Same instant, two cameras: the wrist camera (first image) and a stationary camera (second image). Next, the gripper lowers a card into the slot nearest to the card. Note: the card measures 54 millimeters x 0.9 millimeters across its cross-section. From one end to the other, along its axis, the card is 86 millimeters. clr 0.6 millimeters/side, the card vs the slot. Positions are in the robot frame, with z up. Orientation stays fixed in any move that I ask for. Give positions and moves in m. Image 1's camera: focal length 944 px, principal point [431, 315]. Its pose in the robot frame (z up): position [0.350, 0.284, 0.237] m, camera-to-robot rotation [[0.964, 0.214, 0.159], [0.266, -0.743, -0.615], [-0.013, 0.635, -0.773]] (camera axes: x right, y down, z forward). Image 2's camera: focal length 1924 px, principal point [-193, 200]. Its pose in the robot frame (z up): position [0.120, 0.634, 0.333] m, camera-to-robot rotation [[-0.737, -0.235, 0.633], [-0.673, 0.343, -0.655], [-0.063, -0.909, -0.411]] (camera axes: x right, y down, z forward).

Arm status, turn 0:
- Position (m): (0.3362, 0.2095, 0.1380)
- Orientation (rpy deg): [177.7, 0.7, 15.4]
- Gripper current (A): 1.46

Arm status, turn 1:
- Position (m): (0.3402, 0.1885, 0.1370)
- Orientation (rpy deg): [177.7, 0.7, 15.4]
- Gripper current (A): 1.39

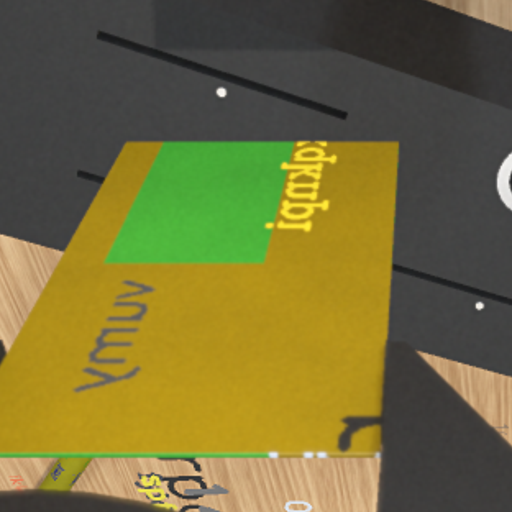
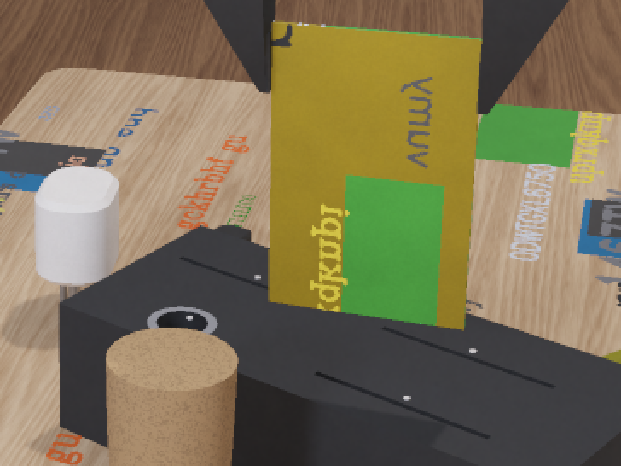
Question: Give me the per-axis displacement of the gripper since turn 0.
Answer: (0.0040, -0.0210, -0.0010)
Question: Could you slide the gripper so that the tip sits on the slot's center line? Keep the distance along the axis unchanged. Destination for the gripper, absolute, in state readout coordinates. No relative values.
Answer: (0.3283, 0.1877, 0.1370)
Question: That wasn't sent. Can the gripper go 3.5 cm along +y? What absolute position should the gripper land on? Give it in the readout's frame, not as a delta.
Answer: (0.3402, 0.2235, 0.1370)
